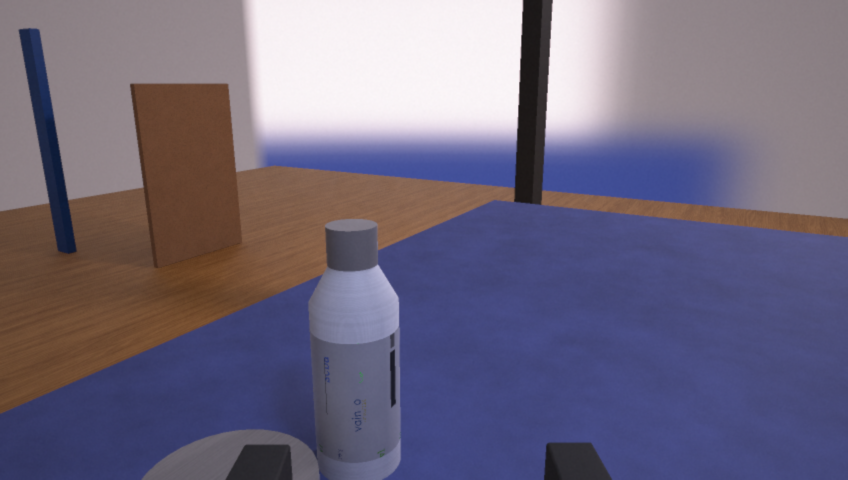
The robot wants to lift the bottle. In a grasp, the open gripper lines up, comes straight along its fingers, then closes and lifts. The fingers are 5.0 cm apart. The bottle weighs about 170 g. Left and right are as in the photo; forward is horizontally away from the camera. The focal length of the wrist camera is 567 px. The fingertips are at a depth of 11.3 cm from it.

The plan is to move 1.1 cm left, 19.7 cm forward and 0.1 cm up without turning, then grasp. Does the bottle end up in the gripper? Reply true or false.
false

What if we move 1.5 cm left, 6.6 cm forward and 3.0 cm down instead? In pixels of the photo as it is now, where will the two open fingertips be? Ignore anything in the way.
(296, 421) and (450, 420)
